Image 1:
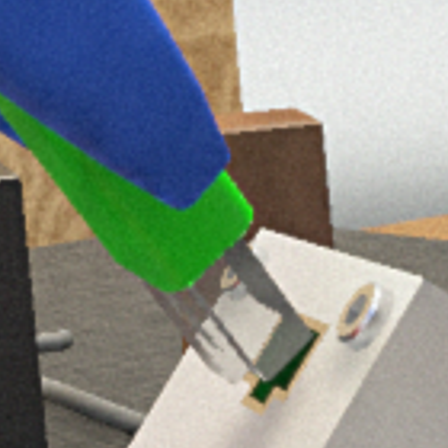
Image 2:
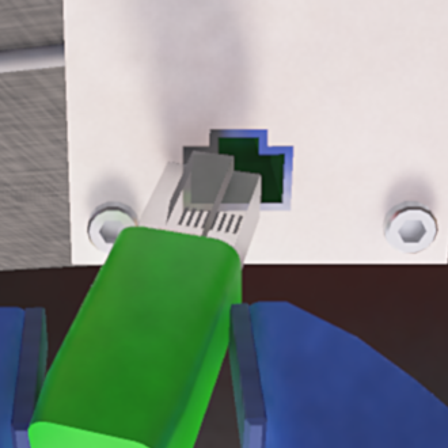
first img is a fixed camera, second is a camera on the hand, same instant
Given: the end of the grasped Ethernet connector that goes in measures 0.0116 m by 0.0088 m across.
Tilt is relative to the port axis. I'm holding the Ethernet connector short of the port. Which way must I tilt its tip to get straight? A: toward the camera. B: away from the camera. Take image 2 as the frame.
B
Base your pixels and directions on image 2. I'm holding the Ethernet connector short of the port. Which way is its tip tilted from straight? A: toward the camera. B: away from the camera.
A
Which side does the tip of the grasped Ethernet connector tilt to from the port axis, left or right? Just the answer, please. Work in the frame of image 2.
Right
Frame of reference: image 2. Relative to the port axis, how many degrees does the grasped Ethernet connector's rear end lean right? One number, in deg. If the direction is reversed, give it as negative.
-20.2
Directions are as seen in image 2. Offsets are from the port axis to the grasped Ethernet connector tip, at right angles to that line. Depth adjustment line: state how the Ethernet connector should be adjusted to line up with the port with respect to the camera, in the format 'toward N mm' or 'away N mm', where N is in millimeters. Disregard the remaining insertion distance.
away 1 mm
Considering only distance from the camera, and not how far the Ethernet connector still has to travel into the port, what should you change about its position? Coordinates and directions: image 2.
Move it farther from the camera
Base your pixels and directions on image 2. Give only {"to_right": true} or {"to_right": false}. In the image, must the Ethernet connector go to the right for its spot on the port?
{"to_right": true}
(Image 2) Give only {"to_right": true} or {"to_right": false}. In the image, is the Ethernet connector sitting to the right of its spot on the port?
{"to_right": false}
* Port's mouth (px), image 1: (285,353)
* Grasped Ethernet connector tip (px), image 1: (261,341)
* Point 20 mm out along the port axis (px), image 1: (125,253)
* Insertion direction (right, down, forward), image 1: [0.81, 0.53, 0.26]
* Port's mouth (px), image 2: (237,178)
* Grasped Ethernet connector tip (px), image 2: (214,188)
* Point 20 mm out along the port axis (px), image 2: (251,246)
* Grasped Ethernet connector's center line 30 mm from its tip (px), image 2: (139,366)
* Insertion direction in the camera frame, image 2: [0.00, -0.36, 0.93]
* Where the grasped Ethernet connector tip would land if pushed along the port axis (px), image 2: (212,176)
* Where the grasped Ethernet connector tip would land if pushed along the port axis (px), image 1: (293,361)
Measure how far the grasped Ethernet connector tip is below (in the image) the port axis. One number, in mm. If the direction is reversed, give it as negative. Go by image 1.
0
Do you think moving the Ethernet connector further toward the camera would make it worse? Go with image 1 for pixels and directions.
Yes
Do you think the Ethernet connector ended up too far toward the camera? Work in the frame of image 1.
Yes
